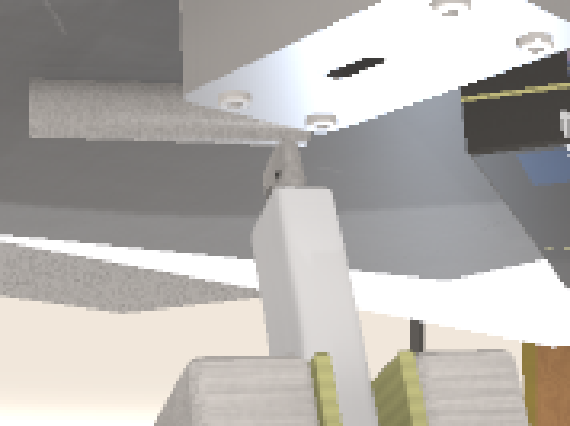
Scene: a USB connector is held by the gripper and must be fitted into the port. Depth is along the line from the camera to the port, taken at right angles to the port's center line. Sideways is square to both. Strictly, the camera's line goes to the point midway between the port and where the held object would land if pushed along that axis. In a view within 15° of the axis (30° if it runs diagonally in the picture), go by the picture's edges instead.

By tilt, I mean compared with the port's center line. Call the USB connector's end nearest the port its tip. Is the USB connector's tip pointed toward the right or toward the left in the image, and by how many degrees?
Toward the left, 9°
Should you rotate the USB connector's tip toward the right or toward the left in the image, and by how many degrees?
Toward the right, 9°
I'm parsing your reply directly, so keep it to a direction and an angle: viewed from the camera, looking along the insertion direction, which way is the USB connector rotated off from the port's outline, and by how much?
counterclockwise 23°
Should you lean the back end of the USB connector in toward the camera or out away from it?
away
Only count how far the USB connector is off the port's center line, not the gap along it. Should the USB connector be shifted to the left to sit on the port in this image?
No
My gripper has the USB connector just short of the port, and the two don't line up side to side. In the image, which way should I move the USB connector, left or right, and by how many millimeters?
Right, 9.7 mm
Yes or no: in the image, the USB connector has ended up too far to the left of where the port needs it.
Yes
